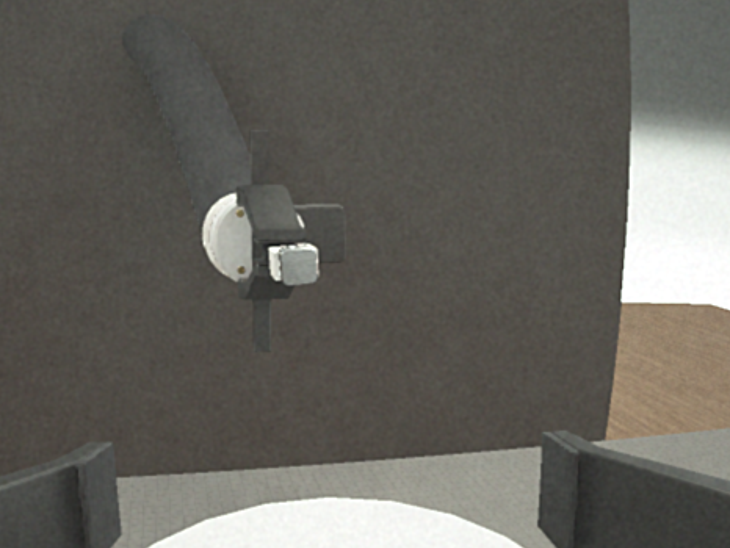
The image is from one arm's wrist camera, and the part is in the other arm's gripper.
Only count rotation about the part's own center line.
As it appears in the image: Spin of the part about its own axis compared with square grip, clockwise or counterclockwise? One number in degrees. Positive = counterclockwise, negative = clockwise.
4
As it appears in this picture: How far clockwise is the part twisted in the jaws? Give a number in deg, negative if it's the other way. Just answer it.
-4
